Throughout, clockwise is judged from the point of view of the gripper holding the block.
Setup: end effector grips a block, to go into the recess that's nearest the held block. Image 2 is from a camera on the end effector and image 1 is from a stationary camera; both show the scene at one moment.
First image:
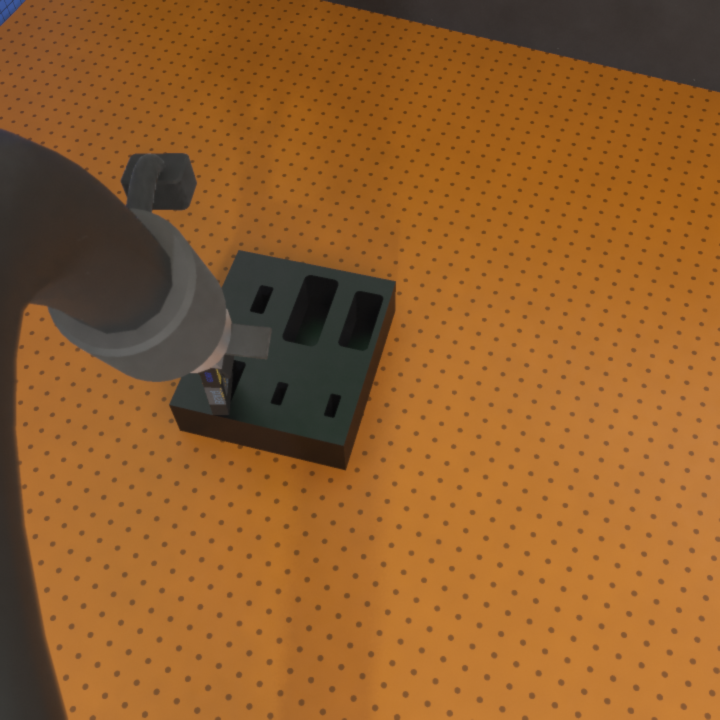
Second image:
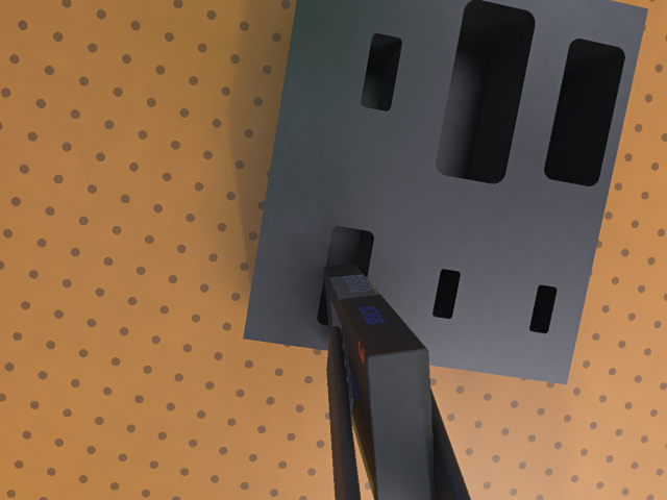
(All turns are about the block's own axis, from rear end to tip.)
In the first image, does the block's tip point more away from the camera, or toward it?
Away
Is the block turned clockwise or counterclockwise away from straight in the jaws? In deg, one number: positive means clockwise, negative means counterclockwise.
-8
